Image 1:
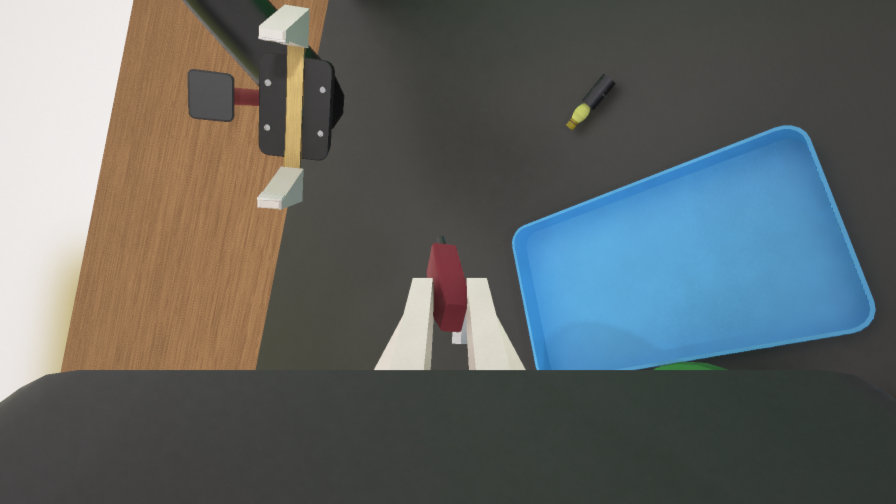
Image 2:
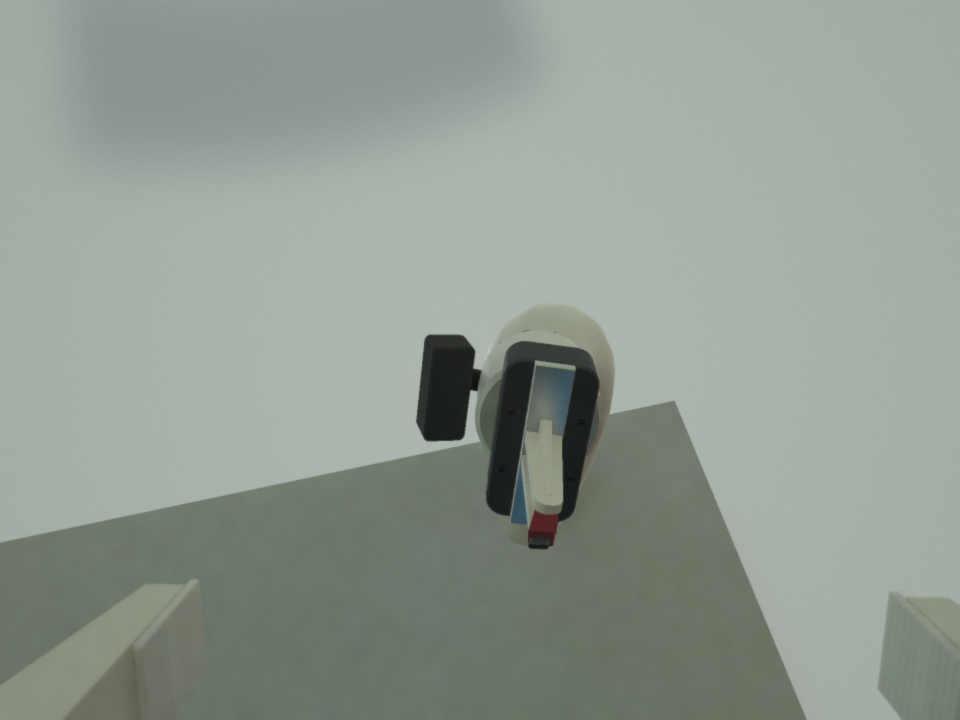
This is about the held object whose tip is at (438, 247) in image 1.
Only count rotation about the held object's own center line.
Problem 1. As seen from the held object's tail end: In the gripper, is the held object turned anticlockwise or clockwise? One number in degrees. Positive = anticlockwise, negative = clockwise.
-11
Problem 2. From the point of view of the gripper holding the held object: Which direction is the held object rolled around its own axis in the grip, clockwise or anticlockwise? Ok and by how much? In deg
11° clockwise
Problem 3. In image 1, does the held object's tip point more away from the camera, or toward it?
away
